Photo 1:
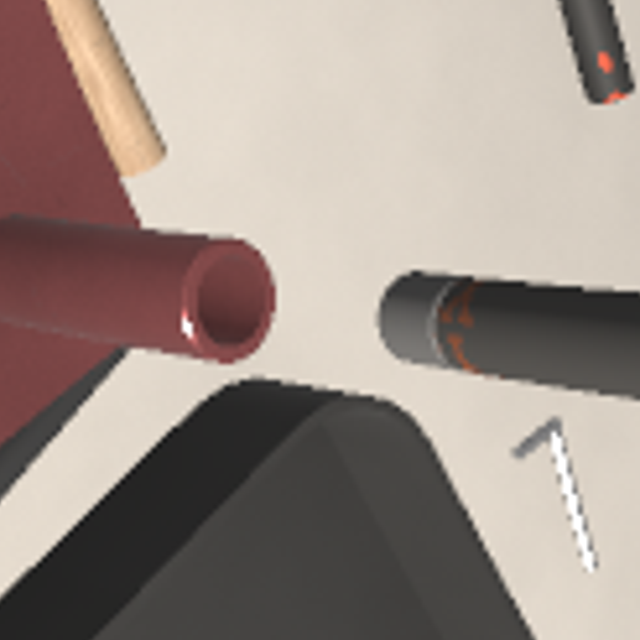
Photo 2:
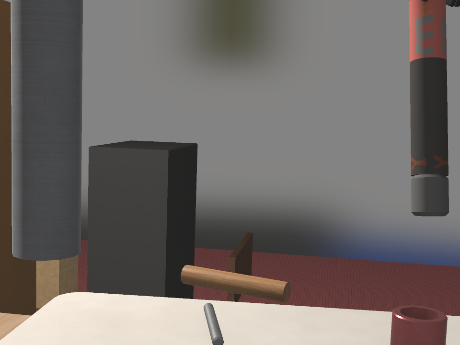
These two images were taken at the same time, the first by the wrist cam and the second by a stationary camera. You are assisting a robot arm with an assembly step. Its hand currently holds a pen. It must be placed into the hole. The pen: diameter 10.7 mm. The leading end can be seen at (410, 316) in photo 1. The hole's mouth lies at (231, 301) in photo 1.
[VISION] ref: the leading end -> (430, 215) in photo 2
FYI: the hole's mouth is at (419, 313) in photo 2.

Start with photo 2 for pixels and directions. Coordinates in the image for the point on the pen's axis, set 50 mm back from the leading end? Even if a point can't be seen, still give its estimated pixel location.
(428, 50)

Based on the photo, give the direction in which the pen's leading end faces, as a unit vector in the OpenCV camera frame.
[-0.02, 0.99, -0.10]

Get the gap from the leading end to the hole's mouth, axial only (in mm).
30.0 mm

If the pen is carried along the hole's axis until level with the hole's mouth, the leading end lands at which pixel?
(423, 314)

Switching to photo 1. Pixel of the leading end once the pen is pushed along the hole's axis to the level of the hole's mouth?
(238, 295)

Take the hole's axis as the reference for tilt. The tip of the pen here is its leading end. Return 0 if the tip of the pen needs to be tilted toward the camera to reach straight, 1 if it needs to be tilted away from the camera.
0

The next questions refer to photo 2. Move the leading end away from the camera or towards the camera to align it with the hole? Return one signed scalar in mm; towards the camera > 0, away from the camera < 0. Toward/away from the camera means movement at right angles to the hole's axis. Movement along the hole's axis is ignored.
-0.8
